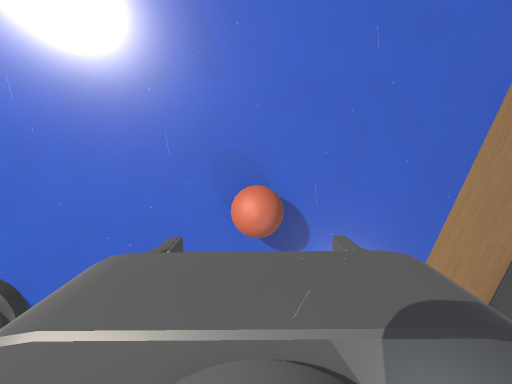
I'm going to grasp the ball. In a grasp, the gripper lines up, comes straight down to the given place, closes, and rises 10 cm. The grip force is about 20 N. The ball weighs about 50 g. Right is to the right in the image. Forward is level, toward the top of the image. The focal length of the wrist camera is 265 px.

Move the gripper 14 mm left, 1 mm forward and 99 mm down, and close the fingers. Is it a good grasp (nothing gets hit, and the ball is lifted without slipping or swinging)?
Yes.

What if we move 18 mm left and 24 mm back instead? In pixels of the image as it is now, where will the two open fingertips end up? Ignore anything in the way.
[158, 287] and [303, 285]

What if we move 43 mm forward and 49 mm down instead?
[198, 177] and [317, 176]

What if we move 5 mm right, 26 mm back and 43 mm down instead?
[205, 261] and [322, 260]

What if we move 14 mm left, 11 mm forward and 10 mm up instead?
[155, 239] and [313, 238]

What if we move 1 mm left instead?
[181, 251] and [330, 250]

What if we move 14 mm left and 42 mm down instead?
[181, 232] and [300, 231]

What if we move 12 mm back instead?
[184, 268] and [331, 267]

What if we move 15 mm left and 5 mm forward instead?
[160, 243] and [309, 242]
